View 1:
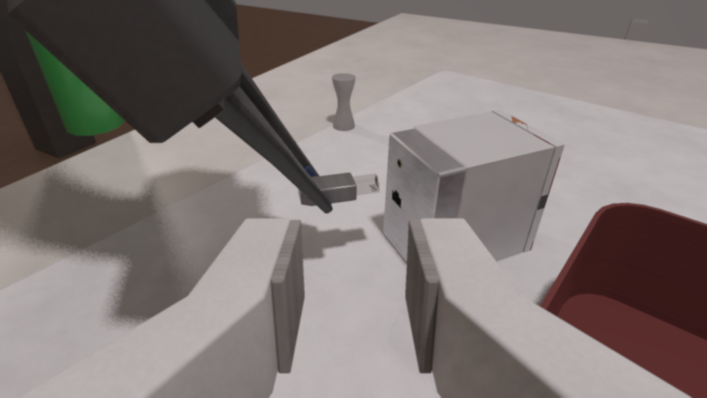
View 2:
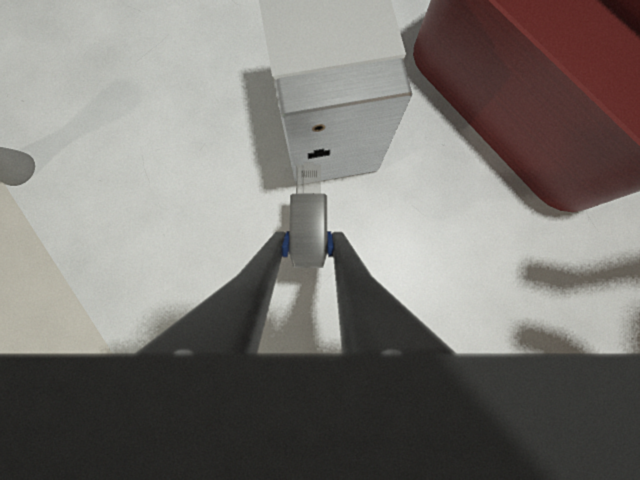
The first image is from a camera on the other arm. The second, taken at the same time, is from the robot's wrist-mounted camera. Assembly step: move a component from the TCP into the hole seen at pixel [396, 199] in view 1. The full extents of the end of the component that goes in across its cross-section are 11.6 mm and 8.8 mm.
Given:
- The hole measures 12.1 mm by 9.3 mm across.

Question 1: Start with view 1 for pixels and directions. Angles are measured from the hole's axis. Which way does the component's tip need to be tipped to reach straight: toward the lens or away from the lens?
Away from the lens, by 9°.
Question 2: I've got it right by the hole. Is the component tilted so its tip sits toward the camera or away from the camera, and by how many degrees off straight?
Tip toward the camera, 9°
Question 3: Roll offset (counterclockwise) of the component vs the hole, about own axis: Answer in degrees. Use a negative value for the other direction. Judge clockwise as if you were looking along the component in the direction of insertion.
0
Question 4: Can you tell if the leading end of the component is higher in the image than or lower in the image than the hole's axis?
Higher
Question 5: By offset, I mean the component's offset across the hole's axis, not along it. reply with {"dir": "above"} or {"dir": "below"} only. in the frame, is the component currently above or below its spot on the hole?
{"dir": "above"}
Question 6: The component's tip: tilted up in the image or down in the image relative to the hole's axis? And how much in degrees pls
Down, 6°
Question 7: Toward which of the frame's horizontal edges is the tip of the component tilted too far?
Toward the bottom edge
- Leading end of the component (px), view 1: (377, 182)
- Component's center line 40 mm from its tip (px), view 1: (313, 191)
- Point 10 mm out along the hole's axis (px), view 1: (382, 202)
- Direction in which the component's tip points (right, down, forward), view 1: [0.97, -0.13, 0.19]
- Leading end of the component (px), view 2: (309, 167)
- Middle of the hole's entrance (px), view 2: (318, 154)
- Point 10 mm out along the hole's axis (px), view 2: (322, 172)
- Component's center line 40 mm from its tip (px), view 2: (308, 249)
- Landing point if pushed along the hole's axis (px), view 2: (305, 146)
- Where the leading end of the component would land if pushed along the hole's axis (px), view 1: (392, 179)
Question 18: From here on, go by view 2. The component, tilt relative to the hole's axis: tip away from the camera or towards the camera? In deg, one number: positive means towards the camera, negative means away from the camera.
0
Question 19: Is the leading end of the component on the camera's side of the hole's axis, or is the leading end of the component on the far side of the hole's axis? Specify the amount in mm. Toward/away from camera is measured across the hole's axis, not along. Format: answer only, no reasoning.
Camera's side, 11.0 mm
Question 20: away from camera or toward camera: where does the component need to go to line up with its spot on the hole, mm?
away from camera, 11.0 mm
